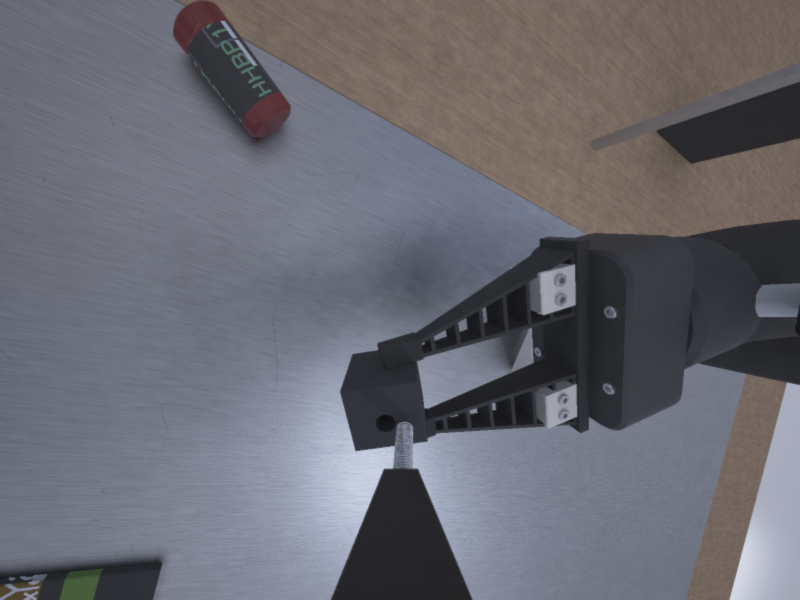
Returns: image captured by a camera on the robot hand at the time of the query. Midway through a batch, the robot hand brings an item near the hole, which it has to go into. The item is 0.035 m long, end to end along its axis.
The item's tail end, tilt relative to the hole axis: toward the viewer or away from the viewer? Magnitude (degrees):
1 degree away

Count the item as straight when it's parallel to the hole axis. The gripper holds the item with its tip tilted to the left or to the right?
The tip is tilted to the right.

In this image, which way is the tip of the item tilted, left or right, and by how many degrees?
Right, 2 degrees
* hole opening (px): (385, 423)
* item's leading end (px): (404, 428)
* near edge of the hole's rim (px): (385, 414)
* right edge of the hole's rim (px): (396, 423)
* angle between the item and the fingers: 3 degrees
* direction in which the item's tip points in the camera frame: [0.05, -0.30, 0.95]
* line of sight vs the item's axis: 40 degrees
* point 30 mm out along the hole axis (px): (379, 499)
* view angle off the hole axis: 38 degrees
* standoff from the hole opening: 1.9 mm
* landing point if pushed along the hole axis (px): (404, 424)
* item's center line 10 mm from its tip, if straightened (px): (404, 449)
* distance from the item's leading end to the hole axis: 6.7 mm
